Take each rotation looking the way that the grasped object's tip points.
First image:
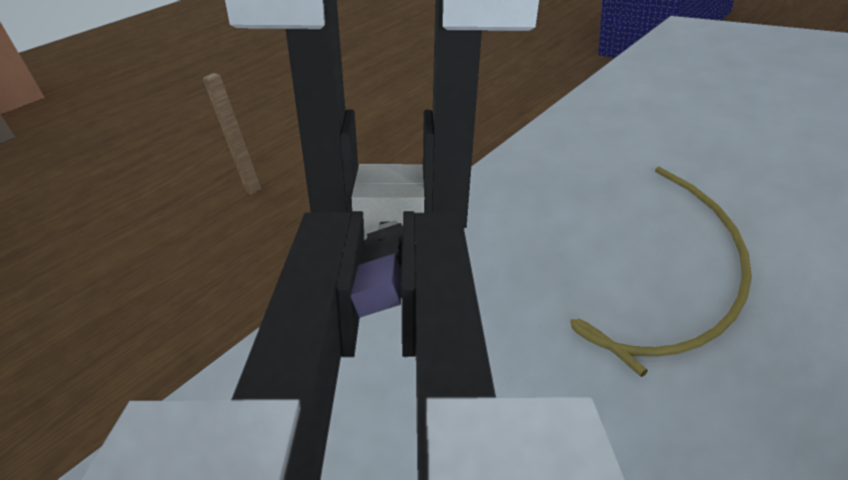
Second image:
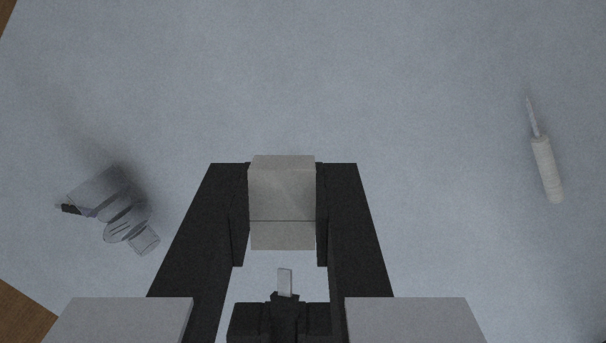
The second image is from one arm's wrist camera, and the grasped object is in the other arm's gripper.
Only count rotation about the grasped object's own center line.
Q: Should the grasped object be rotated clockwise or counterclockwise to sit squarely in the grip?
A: clockwise
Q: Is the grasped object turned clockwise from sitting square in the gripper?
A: no
